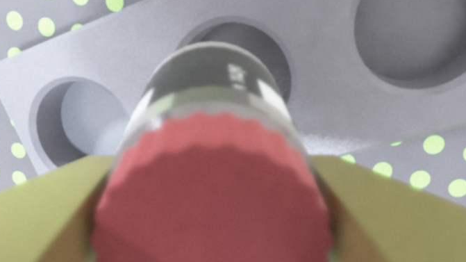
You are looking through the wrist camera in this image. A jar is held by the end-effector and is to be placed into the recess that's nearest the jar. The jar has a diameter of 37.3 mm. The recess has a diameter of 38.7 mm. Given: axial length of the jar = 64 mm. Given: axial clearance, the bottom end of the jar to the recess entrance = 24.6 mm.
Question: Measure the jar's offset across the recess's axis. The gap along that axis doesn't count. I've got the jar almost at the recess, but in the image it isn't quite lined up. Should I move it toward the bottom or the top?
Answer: top

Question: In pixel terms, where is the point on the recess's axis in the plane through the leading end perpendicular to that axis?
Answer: [214, 101]

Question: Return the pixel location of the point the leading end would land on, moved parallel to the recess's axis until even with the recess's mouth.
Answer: [227, 93]

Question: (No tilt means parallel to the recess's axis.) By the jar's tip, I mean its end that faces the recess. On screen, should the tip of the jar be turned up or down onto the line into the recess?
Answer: down

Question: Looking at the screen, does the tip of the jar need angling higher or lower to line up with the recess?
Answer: Lower

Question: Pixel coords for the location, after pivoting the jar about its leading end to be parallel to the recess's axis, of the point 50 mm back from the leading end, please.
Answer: [149, 174]

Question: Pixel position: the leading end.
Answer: [211, 109]

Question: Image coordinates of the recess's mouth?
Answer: [230, 85]

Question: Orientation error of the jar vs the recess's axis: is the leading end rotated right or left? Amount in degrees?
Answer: Left, 12°

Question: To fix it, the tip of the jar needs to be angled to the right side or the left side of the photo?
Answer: It needs to be angled to the right side.

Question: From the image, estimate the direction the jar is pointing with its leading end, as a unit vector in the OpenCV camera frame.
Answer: [0.00, -0.48, 0.88]

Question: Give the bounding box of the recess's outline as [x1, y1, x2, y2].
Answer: [173, 22, 290, 142]
